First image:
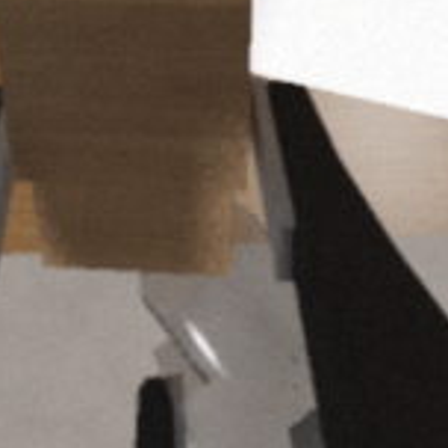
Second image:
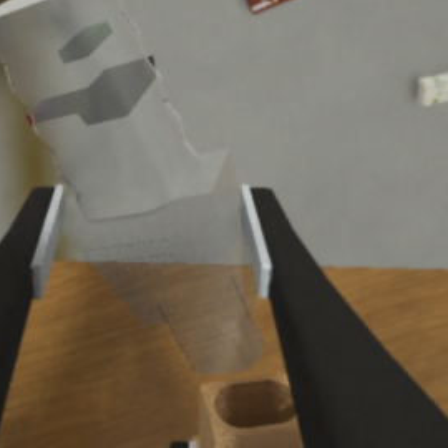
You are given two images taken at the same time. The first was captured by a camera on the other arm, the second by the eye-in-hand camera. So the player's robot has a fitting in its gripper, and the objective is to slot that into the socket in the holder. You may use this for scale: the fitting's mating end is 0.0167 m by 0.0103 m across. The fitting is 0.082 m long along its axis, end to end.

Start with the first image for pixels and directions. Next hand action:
Tilt the fitting's back end 24 deg to the left, pivoting on its tip. Roll it 30 deg anticlockwise, as seen from its back end. Shift the fitting 6.2 mm to the left and 2.9 mm toward the viewer. Then guide it straight in.
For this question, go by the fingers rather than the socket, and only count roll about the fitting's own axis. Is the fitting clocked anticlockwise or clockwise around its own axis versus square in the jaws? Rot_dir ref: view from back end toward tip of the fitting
clockwise
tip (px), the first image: (197, 253)
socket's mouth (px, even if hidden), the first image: (143, 220)
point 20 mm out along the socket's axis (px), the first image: (148, 329)
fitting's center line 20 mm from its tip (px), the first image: (261, 347)
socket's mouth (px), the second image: (256, 403)
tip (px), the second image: (226, 353)
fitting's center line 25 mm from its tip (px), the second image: (177, 258)
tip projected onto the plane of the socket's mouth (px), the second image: (224, 393)
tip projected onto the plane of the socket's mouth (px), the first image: (196, 197)
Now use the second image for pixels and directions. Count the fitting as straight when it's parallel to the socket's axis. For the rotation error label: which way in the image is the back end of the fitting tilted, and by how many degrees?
Left, 23°
